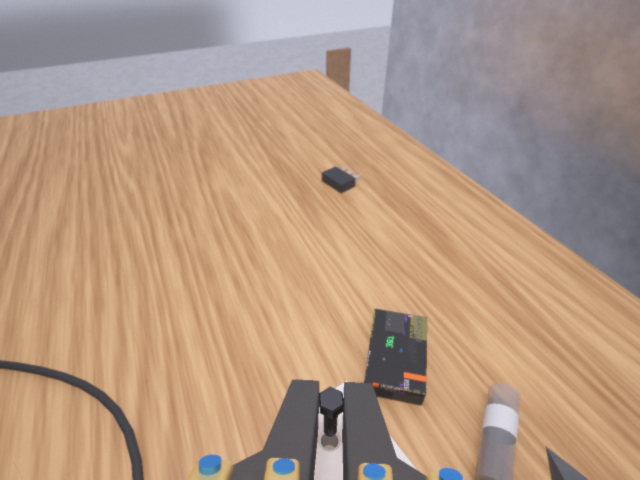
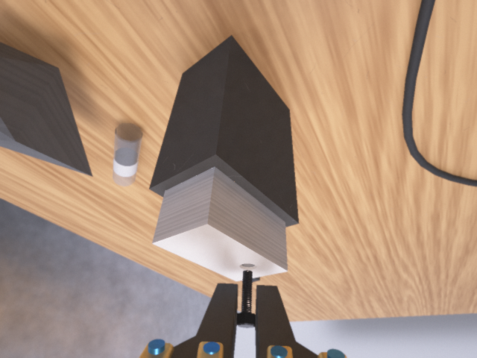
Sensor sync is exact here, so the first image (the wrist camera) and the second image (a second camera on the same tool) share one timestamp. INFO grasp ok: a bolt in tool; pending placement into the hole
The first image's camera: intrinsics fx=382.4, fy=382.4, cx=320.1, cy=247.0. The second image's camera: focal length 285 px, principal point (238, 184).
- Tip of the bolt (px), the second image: (247, 271)

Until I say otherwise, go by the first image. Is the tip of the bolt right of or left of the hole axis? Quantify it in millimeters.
Right, 0.1 mm
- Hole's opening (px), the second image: (248, 266)
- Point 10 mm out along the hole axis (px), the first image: (329, 427)
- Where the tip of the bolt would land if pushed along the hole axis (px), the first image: (330, 431)
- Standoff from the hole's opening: 1.5 mm

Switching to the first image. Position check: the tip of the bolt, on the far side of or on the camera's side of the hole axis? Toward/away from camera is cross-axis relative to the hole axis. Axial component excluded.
Far side
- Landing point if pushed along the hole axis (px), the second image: (247, 268)
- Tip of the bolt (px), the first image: (330, 430)
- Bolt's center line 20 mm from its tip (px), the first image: (331, 404)
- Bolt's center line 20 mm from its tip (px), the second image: (246, 316)
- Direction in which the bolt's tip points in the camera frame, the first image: [0.00, 0.74, 0.67]
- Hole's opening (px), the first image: (329, 439)
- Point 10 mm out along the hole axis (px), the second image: (247, 288)

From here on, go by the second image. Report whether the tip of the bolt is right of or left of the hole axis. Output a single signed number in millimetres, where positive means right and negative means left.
-0.1
